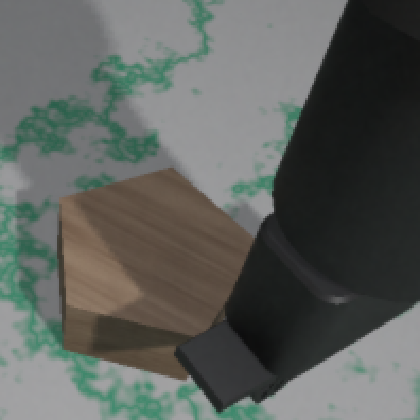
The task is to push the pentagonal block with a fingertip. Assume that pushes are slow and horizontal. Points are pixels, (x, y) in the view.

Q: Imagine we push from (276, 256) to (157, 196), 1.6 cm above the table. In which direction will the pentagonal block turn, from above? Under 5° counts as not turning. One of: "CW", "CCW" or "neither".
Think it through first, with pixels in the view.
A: In the view, it goes mostly left.
The center of mass is at (146, 272).
The push's line passes above the center of mass.
Pushing left, above the center of mass, turns it counterclockwise.
Answer: CCW
